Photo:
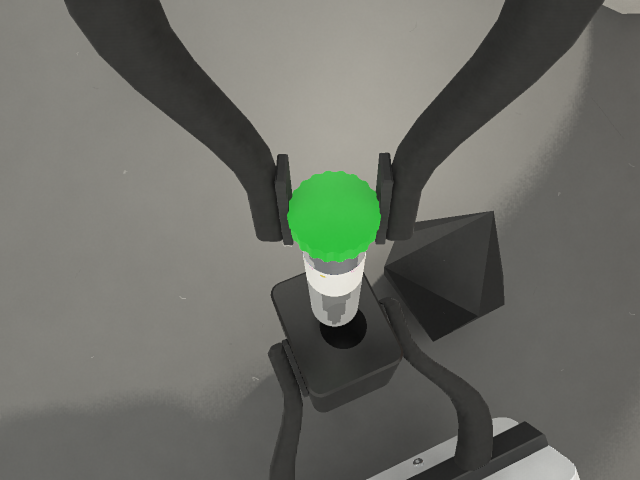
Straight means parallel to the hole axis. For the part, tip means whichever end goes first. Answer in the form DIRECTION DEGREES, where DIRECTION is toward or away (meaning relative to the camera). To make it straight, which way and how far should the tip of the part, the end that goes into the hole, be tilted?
toward 2

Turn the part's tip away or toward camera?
toward

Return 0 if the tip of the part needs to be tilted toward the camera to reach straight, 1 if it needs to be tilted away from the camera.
0

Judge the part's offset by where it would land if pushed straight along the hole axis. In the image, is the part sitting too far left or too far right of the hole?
Left

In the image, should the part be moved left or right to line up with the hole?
Right

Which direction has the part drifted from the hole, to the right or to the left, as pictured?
It has drifted to the left.

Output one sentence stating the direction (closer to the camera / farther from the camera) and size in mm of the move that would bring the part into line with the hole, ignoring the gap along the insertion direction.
Move it 4.7 mm closer to the camera.
